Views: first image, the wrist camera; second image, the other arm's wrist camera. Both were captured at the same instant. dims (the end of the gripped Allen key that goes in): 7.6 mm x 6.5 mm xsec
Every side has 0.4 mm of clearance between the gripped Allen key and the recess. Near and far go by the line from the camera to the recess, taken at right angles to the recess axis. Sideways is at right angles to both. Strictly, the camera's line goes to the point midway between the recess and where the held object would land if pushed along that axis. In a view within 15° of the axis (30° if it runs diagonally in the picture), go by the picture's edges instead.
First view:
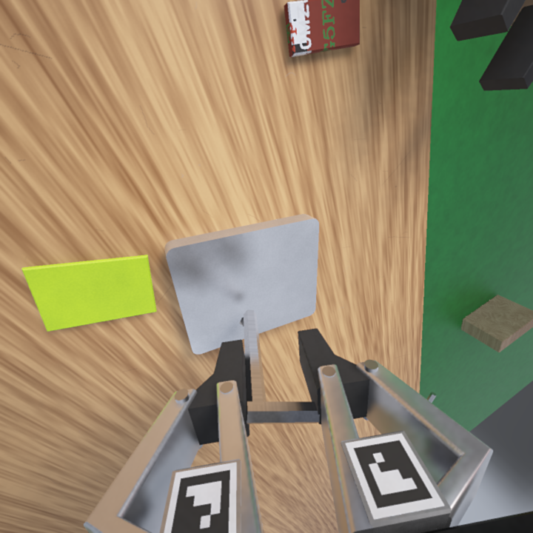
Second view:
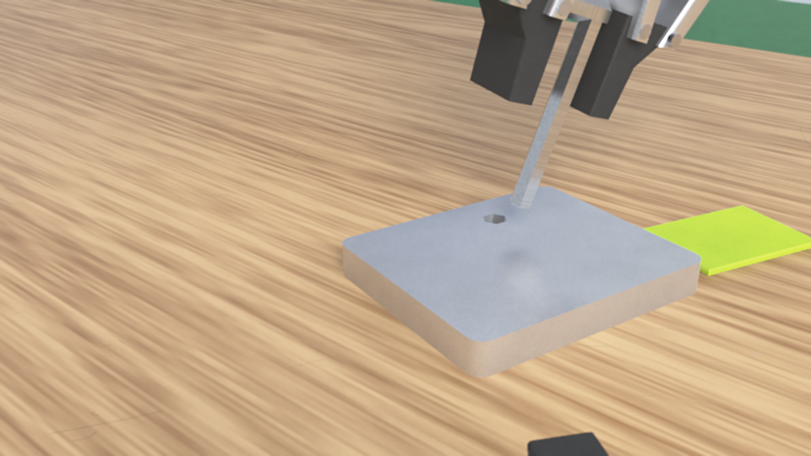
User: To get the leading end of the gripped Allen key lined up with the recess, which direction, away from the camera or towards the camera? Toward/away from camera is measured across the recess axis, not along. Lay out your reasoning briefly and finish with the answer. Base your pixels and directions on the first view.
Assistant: The first view: tip at x=249, y=314, recess at x=245, y=321
The second view: tip at x=519, y=205, recess at x=494, y=218
Let g be the gap along the axis, d the offset away from the first view's camera, and s the offset to the right in the first view
s ≈ 4.3 mm
In the first view it looks -2.1 mm out along the axis: 0.68 g + 0.74 d - 0.01 s = -2.1
In the second view it looks 7.5 mm across the axis (right is positive): -0.84 d - 0.54 s = 7.5
Solving: g = 9.7 mm, d = -11.7 mm
Final answer: away
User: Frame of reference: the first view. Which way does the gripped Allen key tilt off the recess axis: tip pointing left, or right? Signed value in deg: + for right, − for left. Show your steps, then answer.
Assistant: Tip at x=249, y=314
50 mm back along its center line: x=255, y=383
If it were straight, that would be at x=290, y=382
The difference has a component of 31.3 px left
At about 2.48 px/mm, that's 31.3 / 2.48 = 12.6 mm
Its rear end leans asin(12.6 / 50) = 15° that way, so its tip points right
Final answer: 15
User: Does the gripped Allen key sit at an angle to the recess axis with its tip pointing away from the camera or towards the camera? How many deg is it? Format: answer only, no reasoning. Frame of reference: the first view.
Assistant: 11° away
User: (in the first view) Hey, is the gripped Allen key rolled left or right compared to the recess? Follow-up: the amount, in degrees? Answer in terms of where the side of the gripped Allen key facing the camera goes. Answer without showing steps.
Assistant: 12° right
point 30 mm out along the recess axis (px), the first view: x=264, y=354
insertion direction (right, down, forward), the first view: [-0.40, -0.42, 0.81]
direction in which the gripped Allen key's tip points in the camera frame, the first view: [-0.10, -0.39, 0.92]
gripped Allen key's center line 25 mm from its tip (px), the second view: x=547, y=131
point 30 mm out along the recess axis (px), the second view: x=499, y=133
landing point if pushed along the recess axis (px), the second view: x=517, y=232
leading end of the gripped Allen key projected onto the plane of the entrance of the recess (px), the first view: x=244, y=305
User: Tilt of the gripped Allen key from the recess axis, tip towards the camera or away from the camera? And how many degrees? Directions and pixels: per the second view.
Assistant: 7° towards
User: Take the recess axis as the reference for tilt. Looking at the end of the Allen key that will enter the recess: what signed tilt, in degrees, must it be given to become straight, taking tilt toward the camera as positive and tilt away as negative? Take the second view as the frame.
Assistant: -7°
